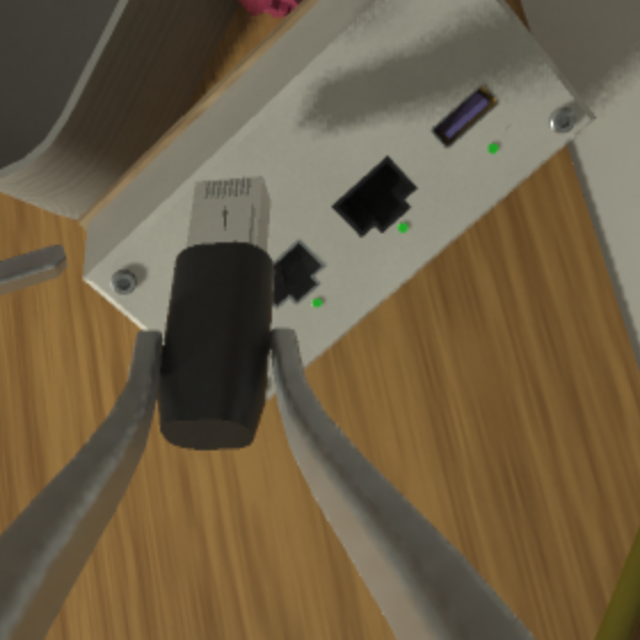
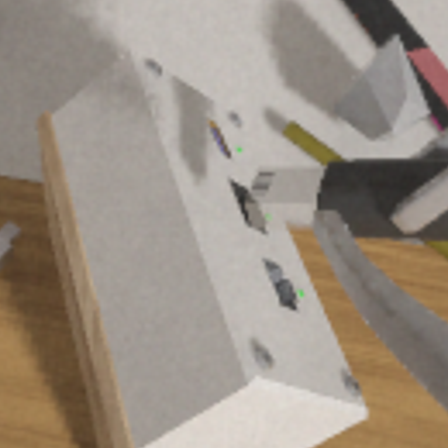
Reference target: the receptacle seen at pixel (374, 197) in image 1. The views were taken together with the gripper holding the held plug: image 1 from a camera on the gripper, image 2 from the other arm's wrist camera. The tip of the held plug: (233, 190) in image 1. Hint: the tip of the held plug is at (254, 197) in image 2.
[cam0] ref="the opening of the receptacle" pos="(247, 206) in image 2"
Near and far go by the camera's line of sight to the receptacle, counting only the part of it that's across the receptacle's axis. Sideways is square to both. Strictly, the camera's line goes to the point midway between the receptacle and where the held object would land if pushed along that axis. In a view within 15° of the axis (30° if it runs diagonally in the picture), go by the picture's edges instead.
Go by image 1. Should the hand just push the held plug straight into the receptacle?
Not yet. Swing the held plug's back end 24 degrees right and 24 degrees closer to the camera, pivoting on its tip. Turn it 29 degrees counterclockwise, as seen from its back end. Shift the held plug 21.4 mm right and 19.7 mm farther from the camera. Then slide it straight in.
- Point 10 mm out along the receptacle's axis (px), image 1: (388, 216)
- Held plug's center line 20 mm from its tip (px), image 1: (222, 289)
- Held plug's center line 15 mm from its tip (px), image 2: (327, 198)
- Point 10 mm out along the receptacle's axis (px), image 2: (280, 183)
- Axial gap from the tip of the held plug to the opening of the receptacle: 13.1 mm
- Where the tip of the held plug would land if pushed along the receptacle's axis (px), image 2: (206, 231)
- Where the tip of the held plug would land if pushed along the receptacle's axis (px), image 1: (225, 166)
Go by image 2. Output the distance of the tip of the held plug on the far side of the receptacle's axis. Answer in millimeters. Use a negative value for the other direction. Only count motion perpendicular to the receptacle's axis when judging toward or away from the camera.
-29.0
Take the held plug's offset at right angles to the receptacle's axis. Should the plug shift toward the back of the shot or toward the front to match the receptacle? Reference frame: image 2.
Toward the back
